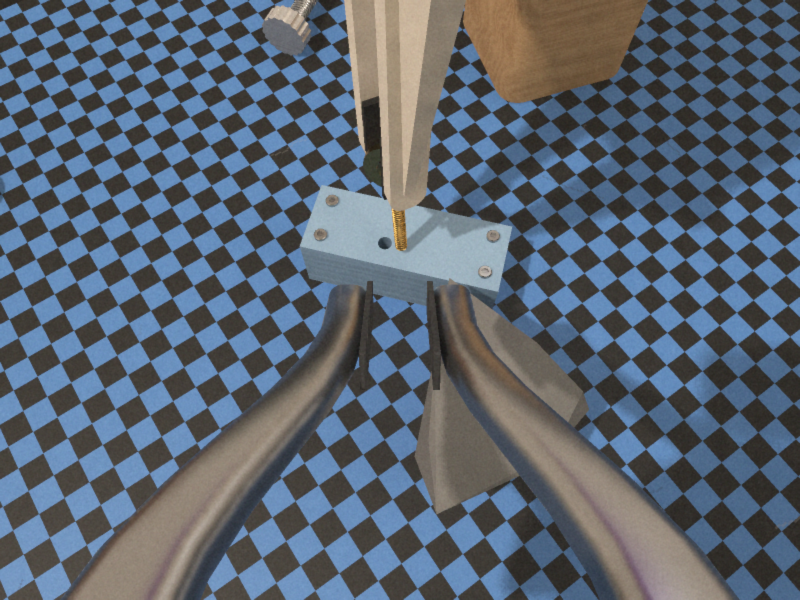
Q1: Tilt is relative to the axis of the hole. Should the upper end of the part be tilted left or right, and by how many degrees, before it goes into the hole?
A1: Right, 2.6 degrees
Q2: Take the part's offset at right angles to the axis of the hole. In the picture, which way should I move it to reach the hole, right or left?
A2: left
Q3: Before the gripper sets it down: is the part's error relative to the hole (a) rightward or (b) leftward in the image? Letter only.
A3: a
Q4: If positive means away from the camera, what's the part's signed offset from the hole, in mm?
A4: -2.8 mm
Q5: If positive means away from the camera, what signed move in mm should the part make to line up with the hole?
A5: +2.8 mm
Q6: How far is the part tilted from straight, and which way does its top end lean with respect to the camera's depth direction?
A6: 6.6 degrees, top end away from the camera
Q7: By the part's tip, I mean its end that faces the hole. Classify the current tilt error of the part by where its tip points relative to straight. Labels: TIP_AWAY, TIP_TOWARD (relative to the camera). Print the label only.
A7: TIP_TOWARD
